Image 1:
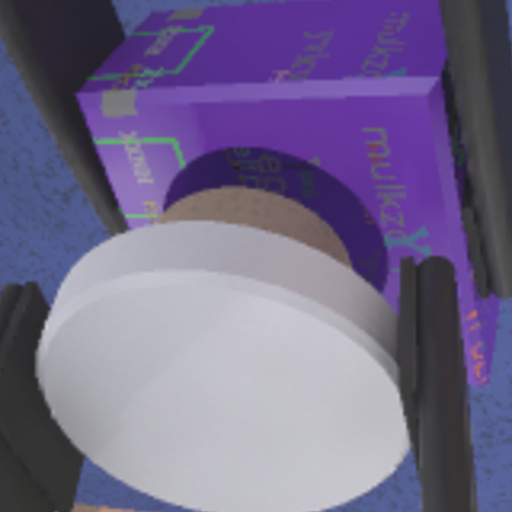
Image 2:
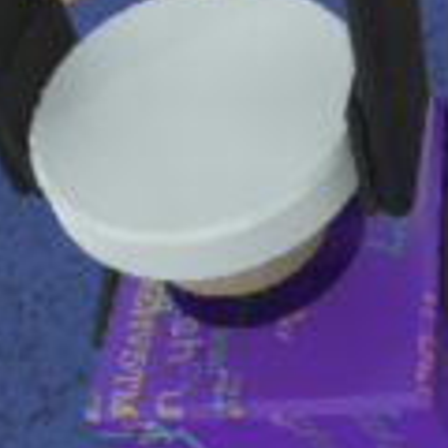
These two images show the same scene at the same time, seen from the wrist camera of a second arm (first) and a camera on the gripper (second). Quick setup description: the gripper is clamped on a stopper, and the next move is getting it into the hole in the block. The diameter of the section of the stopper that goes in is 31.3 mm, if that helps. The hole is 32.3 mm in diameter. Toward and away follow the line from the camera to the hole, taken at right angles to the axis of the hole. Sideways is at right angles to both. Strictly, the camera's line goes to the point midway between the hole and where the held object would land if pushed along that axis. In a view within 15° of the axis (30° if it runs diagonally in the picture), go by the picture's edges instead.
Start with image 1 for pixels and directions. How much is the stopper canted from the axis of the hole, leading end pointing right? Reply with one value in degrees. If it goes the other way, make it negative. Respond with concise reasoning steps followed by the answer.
Leading end at (248, 272)
20 mm back along its center line: (225, 393)
If it were straight, that would be at (197, 390)
The difference has a component of 27.7 px right
At about 8.71 px/mm, that's 27.7 / 8.71 = 3.2 mm
Its back end leans asin(3.2 / 20) = 9° that way, so its leading end points left
Final answer: -9
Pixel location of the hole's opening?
(272, 246)
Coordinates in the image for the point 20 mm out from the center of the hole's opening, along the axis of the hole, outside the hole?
(224, 359)
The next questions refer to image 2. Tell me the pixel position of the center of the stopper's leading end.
(235, 212)
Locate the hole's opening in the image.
(260, 233)
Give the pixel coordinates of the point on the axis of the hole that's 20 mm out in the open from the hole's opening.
(203, 140)
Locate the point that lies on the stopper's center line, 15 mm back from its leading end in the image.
(209, 142)
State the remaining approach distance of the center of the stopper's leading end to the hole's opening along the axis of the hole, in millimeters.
5.1 mm
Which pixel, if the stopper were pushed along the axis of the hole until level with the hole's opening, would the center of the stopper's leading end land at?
(248, 234)
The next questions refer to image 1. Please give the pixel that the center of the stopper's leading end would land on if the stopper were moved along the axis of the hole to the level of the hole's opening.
(260, 246)
